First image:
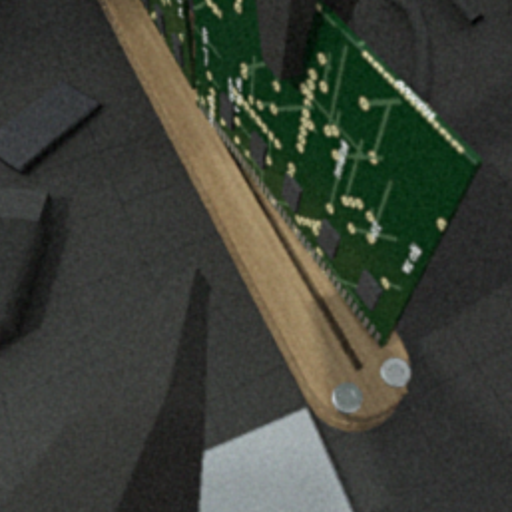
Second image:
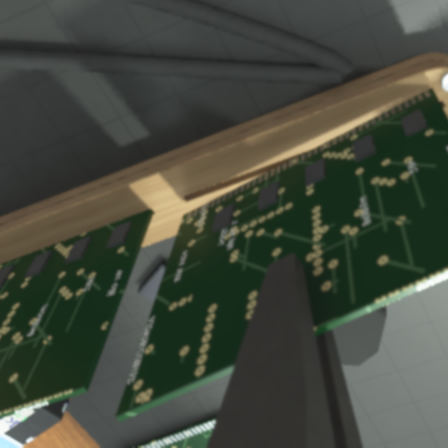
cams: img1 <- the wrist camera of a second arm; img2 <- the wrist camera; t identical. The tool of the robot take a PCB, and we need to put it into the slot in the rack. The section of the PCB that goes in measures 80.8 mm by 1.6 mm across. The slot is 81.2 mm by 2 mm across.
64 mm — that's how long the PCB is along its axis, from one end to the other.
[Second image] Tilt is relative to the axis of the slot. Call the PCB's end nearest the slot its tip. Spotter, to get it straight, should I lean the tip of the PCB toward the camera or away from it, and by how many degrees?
Toward the camera, 4°
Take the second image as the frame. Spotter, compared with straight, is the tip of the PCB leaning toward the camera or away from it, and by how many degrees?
Away from the camera, 4°
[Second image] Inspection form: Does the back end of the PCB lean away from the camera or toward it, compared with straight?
The back end leans 4° toward the camera.
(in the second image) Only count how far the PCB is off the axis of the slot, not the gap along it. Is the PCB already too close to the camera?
Yes
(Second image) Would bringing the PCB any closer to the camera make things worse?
Yes
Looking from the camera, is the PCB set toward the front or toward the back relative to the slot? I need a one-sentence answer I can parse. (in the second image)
It is set toward the front.
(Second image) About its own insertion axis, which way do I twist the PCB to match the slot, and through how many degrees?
Clockwise, through 7 degrees.
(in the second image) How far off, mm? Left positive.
1.5 mm
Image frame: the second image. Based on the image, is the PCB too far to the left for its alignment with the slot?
Yes
